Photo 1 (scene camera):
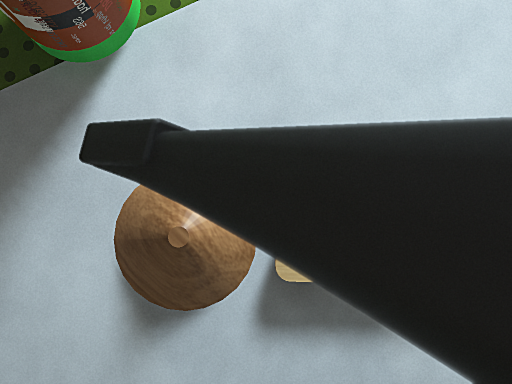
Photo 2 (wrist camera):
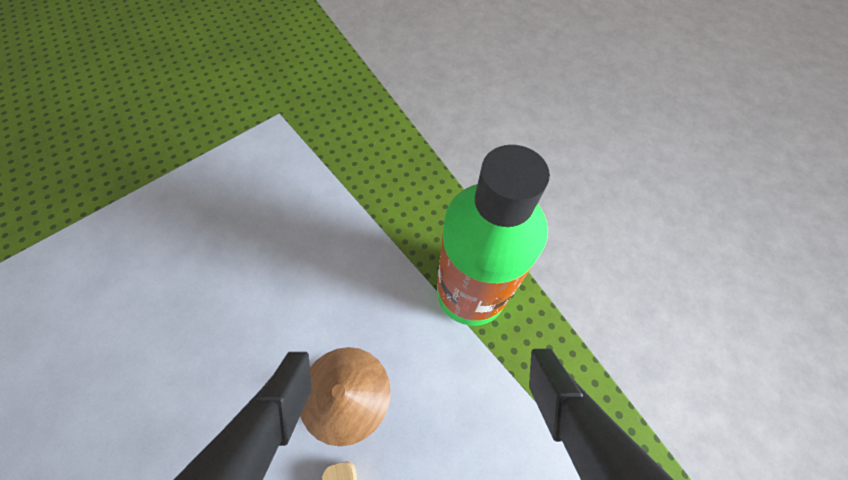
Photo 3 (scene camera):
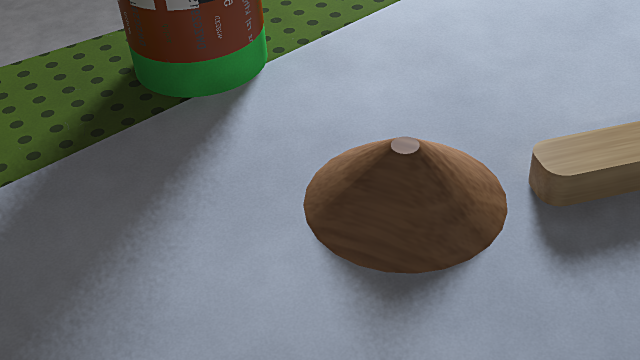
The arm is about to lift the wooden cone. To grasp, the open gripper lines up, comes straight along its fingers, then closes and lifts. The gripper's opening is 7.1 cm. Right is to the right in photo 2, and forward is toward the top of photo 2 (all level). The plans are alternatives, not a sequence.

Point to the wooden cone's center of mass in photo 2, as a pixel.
(342, 393)

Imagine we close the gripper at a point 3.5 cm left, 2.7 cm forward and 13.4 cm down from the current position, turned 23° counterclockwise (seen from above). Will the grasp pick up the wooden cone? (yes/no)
no

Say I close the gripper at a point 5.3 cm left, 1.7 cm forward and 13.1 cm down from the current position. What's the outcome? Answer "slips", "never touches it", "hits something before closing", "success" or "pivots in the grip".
slips
